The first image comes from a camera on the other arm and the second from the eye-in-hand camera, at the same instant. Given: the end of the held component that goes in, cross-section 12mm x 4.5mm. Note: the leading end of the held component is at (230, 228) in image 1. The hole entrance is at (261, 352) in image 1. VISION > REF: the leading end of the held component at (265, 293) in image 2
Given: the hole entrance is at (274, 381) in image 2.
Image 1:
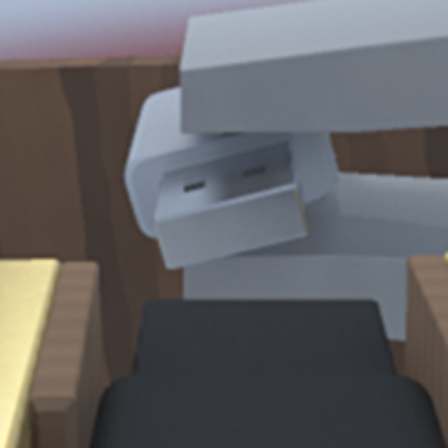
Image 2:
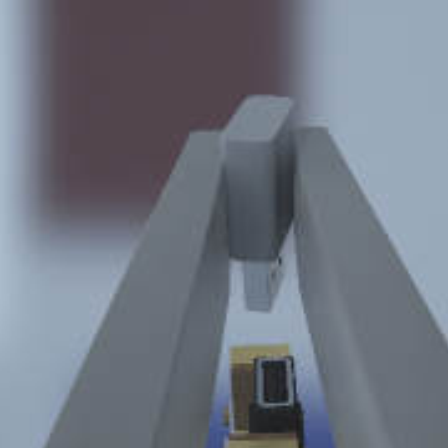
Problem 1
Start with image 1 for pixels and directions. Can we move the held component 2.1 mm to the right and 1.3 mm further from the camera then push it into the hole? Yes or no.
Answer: No. Twist the held component 14.8° anticlockwise, as seen from its rear end. Then make that move, and slide it straight in.
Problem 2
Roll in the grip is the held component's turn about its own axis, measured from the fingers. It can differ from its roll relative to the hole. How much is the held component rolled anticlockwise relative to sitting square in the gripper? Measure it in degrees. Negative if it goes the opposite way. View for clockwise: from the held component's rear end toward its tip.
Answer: -14.8
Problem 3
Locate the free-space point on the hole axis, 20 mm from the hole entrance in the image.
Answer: (256, 238)
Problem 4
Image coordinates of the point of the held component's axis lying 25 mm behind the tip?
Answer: (232, 136)
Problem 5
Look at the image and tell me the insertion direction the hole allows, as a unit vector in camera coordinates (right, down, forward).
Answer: [-0.03, 0.19, -0.98]
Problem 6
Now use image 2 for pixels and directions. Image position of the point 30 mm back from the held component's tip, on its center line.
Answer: (259, 138)
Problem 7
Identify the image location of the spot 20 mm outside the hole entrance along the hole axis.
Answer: (272, 295)
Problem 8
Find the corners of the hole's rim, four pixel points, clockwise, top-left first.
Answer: (261, 361), (286, 360), (289, 402), (262, 403)
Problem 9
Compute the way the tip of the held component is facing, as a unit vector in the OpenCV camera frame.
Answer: [0.04, 0.90, 0.43]
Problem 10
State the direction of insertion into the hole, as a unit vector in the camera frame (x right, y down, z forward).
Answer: [0.03, 0.90, 0.43]
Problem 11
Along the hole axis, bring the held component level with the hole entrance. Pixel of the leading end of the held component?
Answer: (268, 374)
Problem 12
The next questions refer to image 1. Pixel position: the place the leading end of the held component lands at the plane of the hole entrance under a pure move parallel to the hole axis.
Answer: (229, 335)
